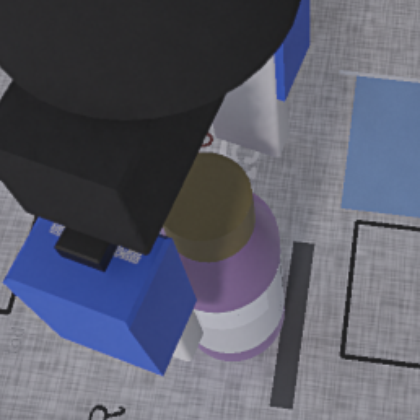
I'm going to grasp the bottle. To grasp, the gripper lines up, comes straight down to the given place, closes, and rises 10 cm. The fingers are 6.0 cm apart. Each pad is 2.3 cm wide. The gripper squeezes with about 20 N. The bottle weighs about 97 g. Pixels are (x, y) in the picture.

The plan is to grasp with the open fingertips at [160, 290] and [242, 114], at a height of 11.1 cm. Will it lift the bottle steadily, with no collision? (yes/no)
yes
